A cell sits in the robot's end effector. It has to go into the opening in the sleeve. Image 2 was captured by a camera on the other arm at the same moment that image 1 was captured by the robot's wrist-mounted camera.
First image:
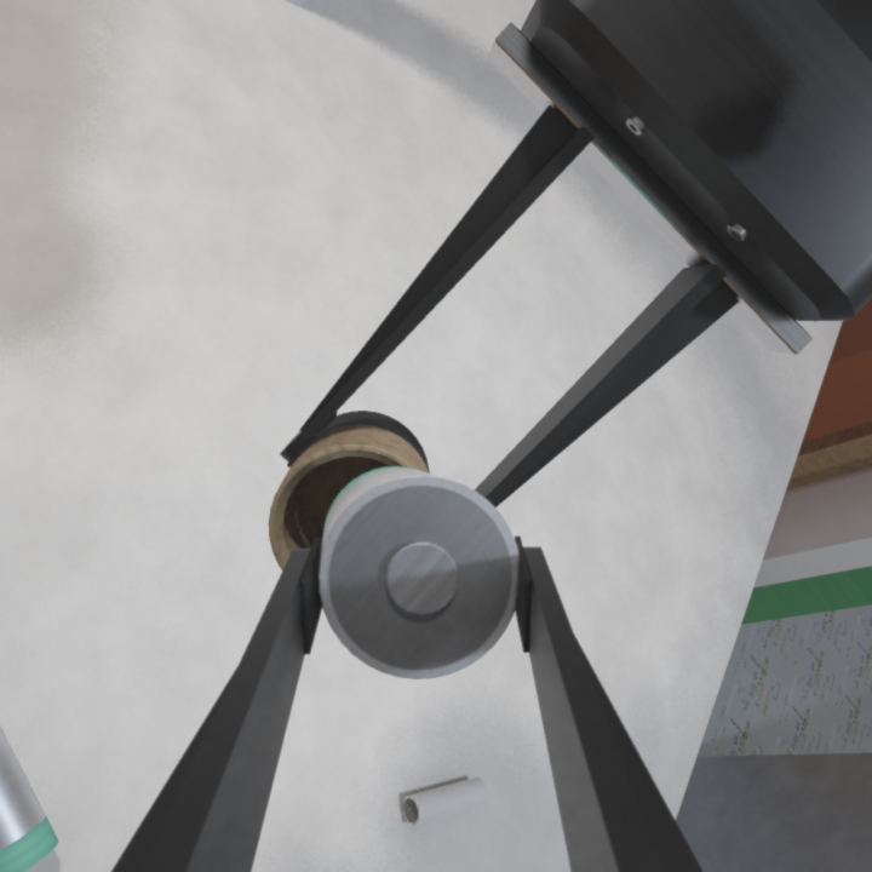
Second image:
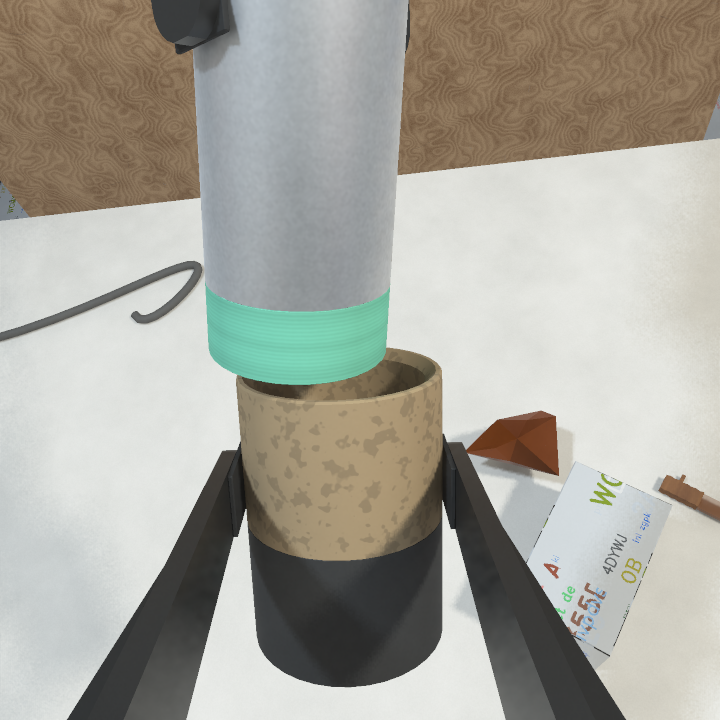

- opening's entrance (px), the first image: x=354, y=528
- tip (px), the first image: x=395, y=537
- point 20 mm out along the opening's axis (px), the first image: x=350, y=553
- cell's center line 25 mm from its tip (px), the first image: x=403, y=550
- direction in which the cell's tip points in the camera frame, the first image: [-0.11, 0.01, 0.99]
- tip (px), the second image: x=298, y=346
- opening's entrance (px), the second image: x=339, y=369
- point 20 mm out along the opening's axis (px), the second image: x=334, y=269
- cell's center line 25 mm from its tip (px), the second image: x=299, y=214
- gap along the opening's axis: 6.7 mm
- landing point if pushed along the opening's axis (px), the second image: x=300, y=380
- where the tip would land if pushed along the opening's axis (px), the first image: x=395, y=529
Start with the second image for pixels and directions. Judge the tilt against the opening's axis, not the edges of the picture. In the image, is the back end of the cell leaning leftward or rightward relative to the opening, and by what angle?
Rightward, 4°
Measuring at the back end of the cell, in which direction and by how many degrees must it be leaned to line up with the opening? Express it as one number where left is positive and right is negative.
+4°
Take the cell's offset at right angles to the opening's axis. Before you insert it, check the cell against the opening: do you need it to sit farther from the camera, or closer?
Farther
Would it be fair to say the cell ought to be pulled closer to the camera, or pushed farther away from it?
pushed
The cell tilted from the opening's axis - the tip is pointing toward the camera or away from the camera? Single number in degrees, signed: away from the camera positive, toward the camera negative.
10
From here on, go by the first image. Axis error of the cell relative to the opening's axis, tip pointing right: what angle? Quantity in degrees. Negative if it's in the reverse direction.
-3
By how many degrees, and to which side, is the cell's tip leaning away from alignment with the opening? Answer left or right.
3 degrees, left
